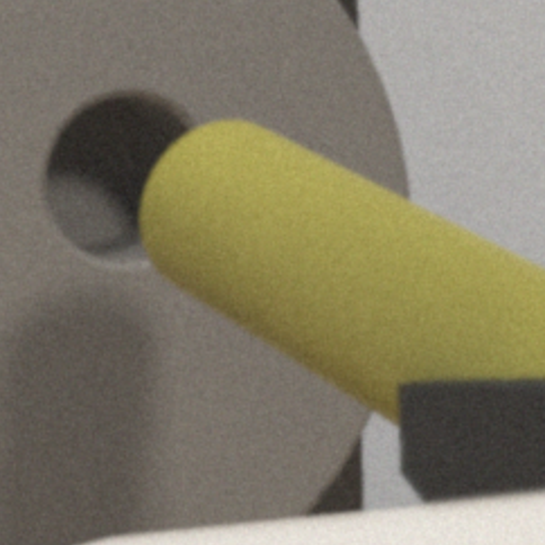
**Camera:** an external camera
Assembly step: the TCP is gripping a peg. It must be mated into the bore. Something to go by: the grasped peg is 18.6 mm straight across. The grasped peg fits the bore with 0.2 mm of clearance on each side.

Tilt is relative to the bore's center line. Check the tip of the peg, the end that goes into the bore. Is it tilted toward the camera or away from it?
Toward the camera

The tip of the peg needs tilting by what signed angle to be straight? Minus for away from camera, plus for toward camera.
-12°

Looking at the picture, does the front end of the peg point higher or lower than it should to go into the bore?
higher

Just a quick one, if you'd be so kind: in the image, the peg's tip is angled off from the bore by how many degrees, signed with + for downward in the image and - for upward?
-7°

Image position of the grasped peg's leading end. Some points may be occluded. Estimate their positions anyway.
[213, 204]

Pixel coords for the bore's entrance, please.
[127, 180]

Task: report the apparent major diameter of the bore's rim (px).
167 px

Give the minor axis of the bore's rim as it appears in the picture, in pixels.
156 px

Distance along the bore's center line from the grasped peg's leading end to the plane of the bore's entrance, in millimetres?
27.9 mm

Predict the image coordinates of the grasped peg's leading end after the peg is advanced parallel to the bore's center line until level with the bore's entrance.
[128, 179]

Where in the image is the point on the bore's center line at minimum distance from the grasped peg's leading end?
[212, 205]
